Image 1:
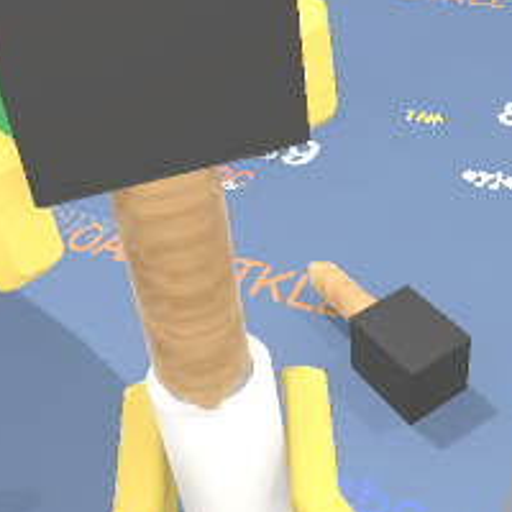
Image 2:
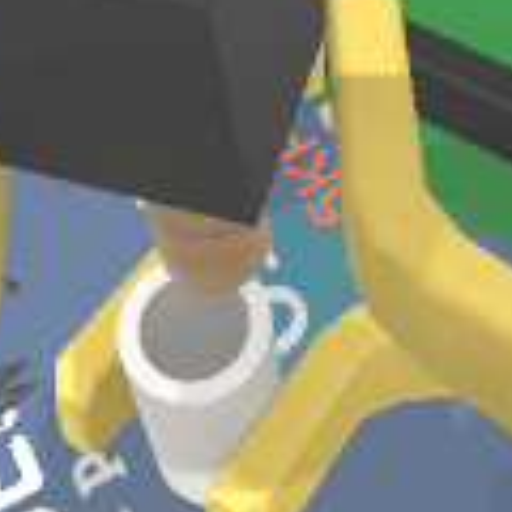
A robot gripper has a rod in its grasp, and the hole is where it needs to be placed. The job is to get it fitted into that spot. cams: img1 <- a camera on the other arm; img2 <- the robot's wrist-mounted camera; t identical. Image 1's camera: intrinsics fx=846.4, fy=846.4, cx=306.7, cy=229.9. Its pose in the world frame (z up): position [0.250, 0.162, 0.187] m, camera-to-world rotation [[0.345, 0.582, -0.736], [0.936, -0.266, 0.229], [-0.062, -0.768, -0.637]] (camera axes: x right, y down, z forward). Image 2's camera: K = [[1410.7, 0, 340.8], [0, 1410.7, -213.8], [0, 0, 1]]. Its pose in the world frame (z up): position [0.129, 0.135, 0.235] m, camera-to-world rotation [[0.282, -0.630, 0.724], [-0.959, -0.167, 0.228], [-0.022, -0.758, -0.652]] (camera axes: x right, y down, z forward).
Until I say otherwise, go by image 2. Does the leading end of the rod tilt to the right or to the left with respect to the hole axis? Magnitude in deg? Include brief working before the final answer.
Leading end at [224, 272]
30 mm back along its center line: [176, 95]
If it were straight, that would be at [188, 94]
The difference has a component of 11.5 px to the left
At about 13.18 px/mm, that's 11.5 / 13.18 = 0.9 mm
Its rear end leans asin(0.9 / 30) = 2° that way, so its leading end points to the right
So: Right, 2 degrees
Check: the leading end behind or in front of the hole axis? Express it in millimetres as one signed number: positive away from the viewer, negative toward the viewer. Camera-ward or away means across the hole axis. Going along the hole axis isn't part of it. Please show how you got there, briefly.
Image 2: leading end at [224, 272], hole at [194, 325]
Image 1: leading end at [210, 401], hole at [208, 371]
Let g be the gap along the axis, d the offset away from image 2's camera, and s the offset to the right in image 2
s ≈ 3.7 mm
In image 2 it looks 3.7 mm out along the axis: 0.42 g + 0.91 d - 0.03 s = 3.7
In image 1 it looks -3.1 mm out along the axis: 0.73 g - 0.55 d - 0.41 s = -3.1
Solving: g = 0.7 mm, d = 3.8 mm
So: +3.8
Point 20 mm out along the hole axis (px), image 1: [173, 224]
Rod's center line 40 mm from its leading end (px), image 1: [136, 41]
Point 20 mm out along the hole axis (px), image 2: [167, 218]
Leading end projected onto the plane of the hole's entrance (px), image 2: [224, 275]
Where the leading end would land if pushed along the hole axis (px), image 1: [211, 405]
